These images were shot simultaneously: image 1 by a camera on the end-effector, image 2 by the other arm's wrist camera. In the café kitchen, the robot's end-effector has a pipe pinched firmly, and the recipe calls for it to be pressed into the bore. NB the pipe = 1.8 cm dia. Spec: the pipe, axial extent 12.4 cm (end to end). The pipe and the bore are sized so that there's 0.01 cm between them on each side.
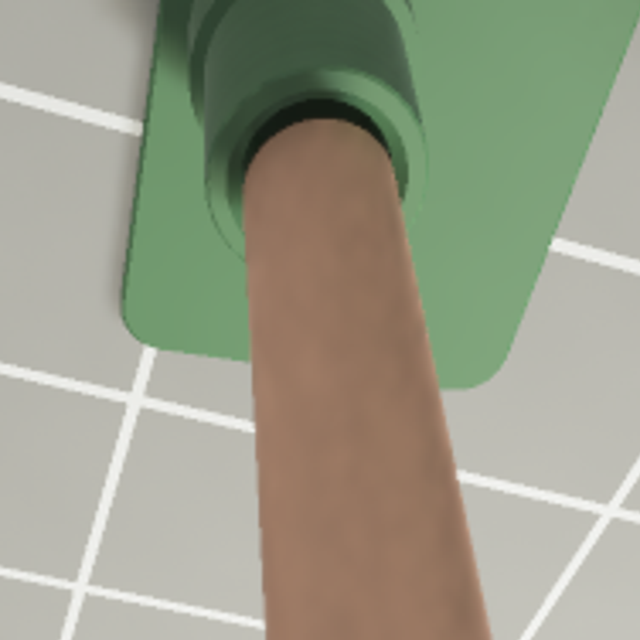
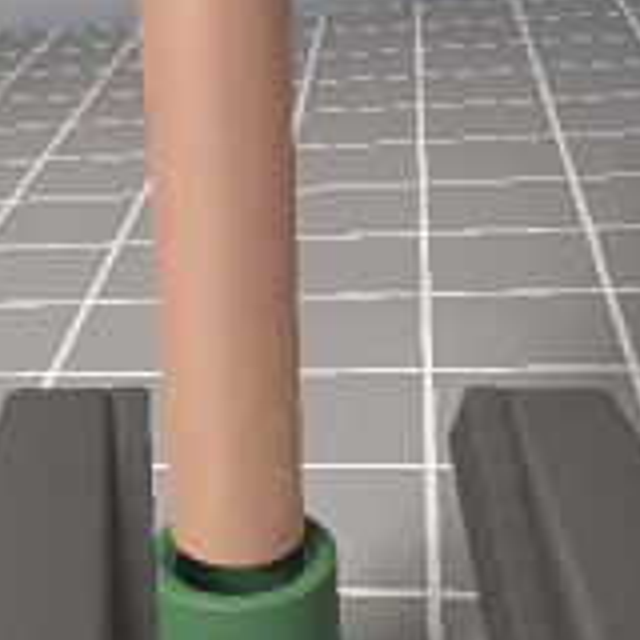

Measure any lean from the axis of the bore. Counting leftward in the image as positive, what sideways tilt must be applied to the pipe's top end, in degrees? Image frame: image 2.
2°
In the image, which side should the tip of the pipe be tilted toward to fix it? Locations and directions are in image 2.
Right
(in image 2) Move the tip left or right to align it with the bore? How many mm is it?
0.0 mm
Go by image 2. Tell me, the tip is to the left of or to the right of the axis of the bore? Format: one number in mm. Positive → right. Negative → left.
0.0
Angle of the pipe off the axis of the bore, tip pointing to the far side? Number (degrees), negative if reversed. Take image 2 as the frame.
0
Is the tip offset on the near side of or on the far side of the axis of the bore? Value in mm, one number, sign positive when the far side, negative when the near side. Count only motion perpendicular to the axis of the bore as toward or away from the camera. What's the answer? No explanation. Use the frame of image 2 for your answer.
-0.1
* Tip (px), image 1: (318,196)
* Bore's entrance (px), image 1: (316,182)
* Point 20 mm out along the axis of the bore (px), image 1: (327,273)
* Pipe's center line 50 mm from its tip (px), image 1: (351,449)
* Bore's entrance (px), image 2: (239,550)
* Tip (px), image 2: (237,530)
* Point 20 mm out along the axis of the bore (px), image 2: (229,423)
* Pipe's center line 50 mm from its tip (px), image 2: (222,185)
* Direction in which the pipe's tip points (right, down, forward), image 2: [0.08, 0.92, 0.39]
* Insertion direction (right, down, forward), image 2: [0.11, 0.91, 0.39]
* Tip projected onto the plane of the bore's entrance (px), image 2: (239,551)
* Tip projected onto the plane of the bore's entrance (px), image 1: (317,182)
